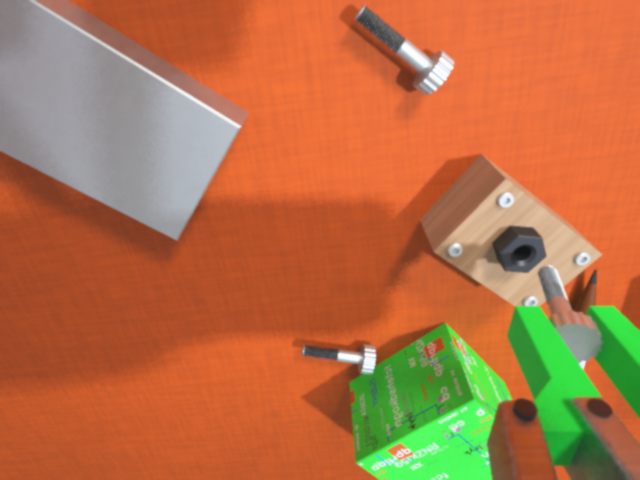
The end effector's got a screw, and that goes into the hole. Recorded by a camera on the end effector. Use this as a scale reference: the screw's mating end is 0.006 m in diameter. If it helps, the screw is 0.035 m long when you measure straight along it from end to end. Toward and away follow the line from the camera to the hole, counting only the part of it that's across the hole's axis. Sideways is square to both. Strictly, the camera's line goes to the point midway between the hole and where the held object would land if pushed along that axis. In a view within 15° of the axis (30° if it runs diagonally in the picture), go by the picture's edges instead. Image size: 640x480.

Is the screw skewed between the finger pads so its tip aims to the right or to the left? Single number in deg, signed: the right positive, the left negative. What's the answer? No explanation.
14.0

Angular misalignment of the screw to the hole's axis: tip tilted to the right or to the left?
right

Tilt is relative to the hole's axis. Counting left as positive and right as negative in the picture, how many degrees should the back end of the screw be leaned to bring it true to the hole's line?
-10.6°

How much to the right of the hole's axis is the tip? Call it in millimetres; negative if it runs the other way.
2.7

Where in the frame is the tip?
(547, 272)

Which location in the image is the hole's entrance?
(523, 255)

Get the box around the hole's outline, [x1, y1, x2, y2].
[514, 247, 532, 262]

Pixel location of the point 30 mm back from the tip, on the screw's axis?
(567, 331)

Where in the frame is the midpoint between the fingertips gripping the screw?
(559, 321)

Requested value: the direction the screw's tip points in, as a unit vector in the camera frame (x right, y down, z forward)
[0.24, -0.49, 0.84]

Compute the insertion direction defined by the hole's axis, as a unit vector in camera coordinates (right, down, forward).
[0.00, -0.50, 0.87]

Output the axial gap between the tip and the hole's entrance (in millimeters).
11.0 mm

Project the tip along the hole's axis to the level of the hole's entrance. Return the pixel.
(533, 254)

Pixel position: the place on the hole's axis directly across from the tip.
(536, 272)
